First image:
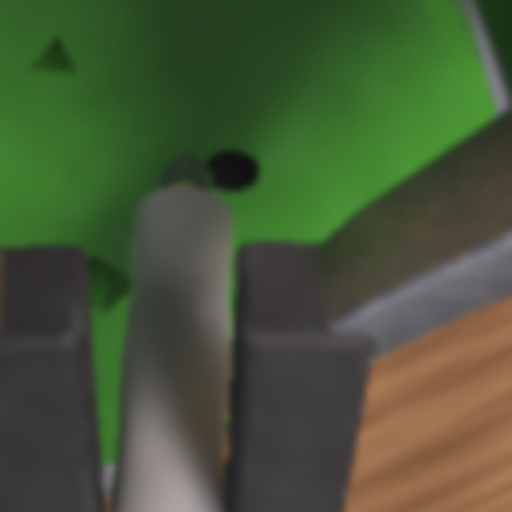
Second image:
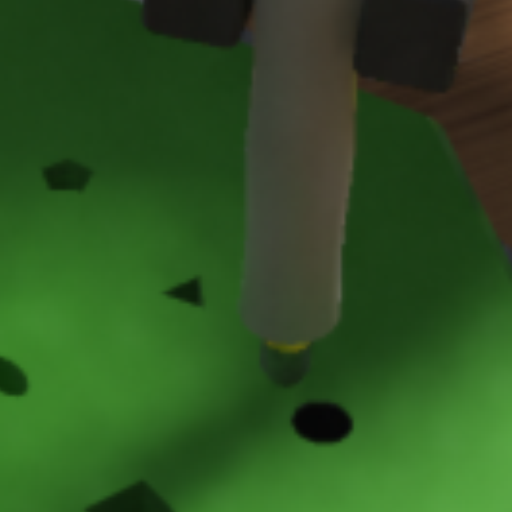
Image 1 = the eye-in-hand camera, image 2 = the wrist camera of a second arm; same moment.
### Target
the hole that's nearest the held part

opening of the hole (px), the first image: (231, 171)
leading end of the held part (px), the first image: (187, 166)
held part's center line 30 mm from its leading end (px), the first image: (169, 463)
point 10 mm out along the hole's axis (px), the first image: (234, 254)
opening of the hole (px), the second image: (322, 422)
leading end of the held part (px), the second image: (284, 375)
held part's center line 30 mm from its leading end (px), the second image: (306, 55)
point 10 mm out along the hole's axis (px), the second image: (335, 328)
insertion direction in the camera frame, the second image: [-0.05, 0.65, 0.76]
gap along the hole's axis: 2.0 mm
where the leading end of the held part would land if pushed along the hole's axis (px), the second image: (282, 393)
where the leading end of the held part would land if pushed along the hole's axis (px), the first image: (187, 150)
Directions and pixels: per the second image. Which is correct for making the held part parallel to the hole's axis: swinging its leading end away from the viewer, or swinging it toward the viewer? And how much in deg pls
0°
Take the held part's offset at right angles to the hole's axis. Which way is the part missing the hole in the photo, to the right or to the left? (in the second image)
It's missing it to the left.
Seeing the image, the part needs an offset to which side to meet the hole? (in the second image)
The right
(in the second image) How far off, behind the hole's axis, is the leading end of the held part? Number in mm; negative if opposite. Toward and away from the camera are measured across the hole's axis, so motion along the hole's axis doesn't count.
2.6
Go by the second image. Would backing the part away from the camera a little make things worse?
Yes
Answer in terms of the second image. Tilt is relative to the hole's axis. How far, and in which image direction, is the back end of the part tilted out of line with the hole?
2° to the left
